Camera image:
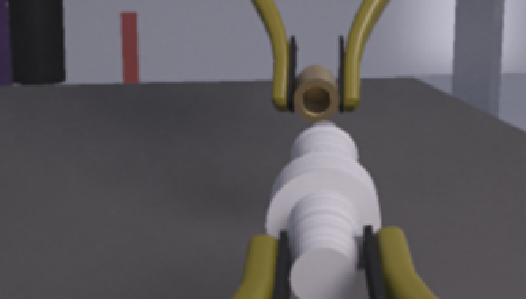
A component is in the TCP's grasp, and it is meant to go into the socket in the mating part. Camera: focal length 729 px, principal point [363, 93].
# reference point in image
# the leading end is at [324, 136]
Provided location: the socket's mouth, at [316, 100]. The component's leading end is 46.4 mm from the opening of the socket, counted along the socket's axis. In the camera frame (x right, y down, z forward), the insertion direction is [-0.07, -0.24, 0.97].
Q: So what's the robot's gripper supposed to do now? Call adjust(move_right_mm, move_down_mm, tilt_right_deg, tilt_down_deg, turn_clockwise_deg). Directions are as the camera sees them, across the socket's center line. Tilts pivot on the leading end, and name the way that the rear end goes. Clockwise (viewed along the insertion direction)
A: adjust(-1.9, 0.9, 1, 0, 0)
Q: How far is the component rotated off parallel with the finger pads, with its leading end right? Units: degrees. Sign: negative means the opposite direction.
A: 1
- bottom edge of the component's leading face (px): [324, 152]
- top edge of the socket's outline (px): [316, 86]
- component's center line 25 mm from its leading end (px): [324, 165]
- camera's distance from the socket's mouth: 26.0 cm
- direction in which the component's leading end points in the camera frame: [-0.05, -0.24, 0.97]
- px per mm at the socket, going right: 2.8
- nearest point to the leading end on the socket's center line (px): [317, 140]
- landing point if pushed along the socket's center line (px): [321, 97]
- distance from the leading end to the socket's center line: 2 mm
